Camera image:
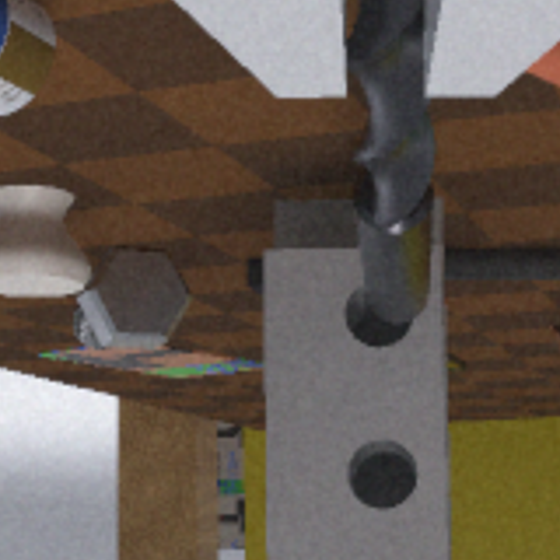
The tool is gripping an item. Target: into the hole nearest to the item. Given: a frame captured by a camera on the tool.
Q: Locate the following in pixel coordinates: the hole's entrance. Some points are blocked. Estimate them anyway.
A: (379, 313)

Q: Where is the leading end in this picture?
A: (397, 293)

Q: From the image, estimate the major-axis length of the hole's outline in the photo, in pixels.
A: 69 px

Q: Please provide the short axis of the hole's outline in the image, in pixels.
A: 67 px

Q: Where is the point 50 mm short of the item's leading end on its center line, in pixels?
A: (393, 207)

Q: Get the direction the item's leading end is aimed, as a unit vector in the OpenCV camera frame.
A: [0.02, 0.28, 0.96]

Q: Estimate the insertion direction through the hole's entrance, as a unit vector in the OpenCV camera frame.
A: [0.01, 0.21, 0.98]

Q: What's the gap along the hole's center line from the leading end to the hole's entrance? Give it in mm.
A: Hard to tell from nearly end-on: about 0 to 16 mm. A look from the side would settle it.

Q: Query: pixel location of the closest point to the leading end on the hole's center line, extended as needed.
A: (378, 306)

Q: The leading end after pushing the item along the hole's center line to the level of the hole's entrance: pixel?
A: (397, 301)

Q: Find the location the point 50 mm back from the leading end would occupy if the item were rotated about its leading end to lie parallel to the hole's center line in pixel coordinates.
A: (395, 230)

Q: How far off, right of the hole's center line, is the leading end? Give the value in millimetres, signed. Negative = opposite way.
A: 3.6

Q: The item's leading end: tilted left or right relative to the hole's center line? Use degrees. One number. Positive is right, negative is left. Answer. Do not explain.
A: 0

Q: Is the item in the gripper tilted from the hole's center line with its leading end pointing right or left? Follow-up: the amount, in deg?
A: 0°

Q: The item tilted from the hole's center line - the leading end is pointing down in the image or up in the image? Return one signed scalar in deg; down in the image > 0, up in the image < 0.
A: 4

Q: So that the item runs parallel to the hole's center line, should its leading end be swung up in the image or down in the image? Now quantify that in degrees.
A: up, 4°

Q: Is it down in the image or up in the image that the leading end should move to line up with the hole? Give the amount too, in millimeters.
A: down, 2.4 mm
